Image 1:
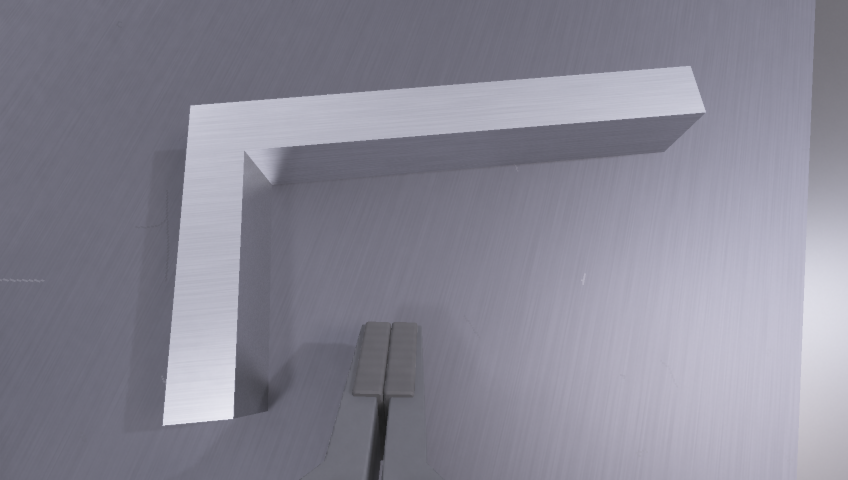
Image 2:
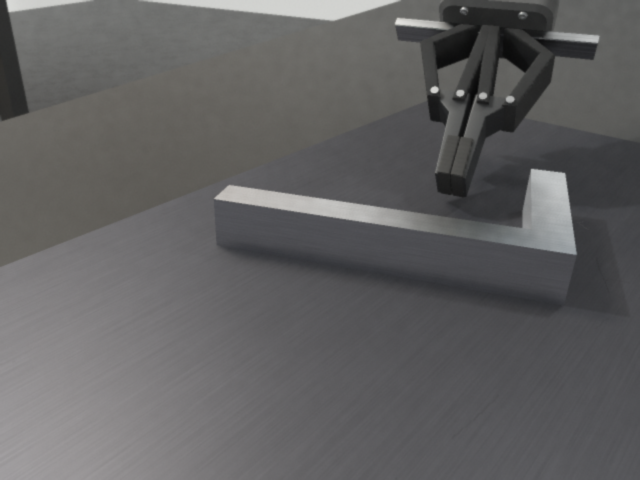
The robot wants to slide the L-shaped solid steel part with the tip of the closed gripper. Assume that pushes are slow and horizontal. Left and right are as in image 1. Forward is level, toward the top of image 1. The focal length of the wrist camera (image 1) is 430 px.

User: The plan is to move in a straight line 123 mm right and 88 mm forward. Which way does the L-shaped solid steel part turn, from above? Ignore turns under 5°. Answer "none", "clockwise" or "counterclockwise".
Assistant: none

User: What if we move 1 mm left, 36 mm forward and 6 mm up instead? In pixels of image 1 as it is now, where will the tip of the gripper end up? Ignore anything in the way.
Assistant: [391, 234]

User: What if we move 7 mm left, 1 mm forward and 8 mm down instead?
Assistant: [371, 354]
